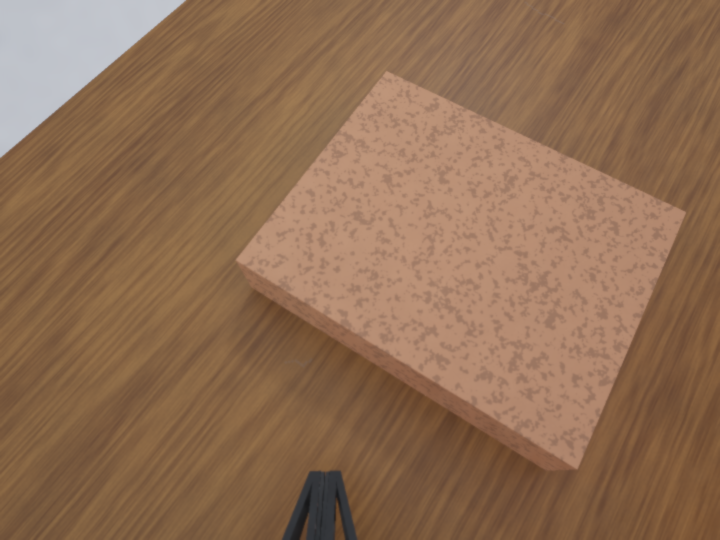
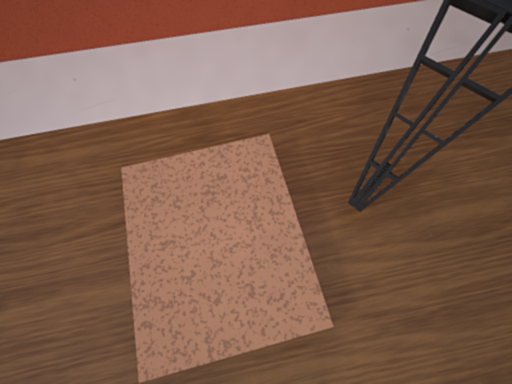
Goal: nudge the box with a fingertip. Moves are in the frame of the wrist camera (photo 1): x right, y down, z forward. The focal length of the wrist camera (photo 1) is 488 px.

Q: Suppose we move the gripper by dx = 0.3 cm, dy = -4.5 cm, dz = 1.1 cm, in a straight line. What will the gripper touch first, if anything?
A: The box
